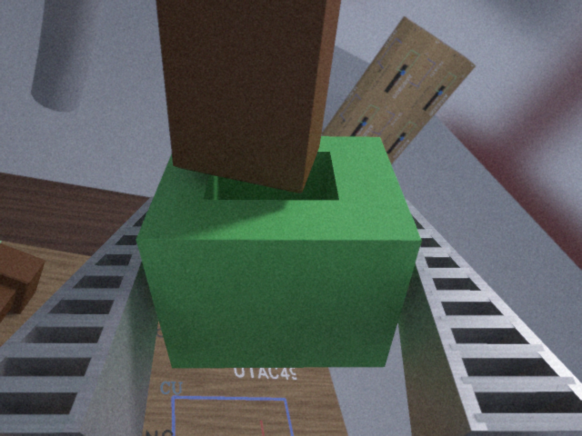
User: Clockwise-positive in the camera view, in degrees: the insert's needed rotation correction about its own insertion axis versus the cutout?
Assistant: -14°
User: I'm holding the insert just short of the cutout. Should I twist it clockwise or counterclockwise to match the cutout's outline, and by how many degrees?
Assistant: Counterclockwise, 14 degrees.
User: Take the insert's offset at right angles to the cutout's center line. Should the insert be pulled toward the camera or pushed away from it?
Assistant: pulled
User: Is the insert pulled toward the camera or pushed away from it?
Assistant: pushed
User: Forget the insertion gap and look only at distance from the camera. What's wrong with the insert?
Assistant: Too far from the camera.
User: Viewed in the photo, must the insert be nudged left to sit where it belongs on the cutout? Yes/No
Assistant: No
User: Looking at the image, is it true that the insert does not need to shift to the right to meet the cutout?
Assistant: No
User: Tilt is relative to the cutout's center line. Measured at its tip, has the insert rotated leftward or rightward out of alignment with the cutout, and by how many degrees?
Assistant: Leftward, 4°
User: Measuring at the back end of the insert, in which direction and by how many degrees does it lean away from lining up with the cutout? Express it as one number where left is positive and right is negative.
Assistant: -4°
